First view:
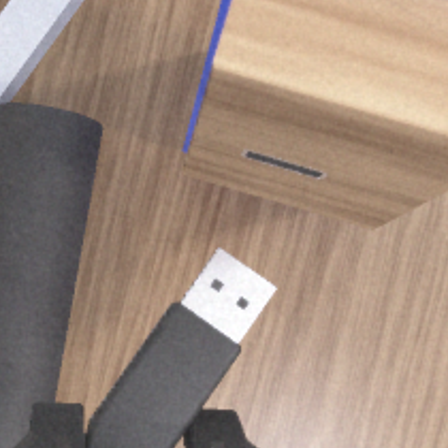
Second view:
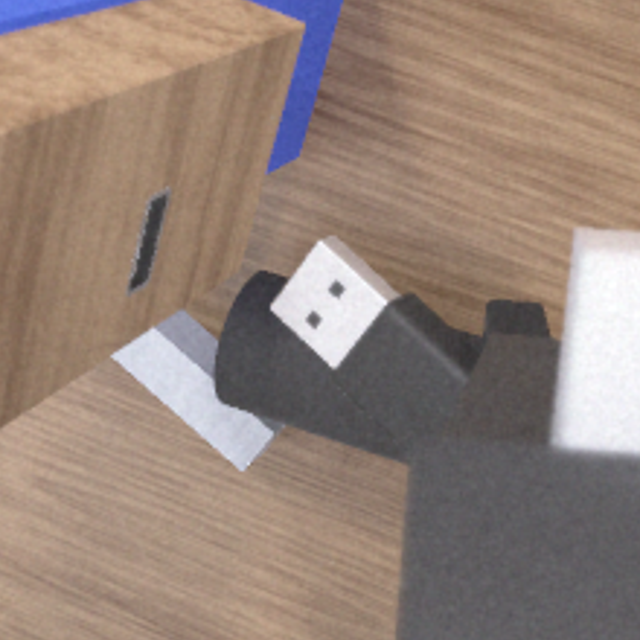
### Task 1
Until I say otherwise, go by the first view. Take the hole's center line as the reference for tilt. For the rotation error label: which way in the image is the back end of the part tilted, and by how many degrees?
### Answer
Left, 17°
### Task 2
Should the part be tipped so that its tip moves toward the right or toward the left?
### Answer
Its tip should move toward the left.
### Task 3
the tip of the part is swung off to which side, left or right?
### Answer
right
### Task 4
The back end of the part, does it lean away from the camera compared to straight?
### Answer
No
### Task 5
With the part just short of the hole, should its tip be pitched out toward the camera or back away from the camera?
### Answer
Out toward the camera
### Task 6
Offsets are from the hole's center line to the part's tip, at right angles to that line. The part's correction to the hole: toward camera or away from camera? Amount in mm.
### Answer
Toward camera, 10 mm.
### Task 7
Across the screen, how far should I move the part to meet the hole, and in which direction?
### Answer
1 mm to the right
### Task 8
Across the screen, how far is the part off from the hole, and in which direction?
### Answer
1 mm to the left
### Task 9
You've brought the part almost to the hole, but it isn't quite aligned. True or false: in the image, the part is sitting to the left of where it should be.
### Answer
True
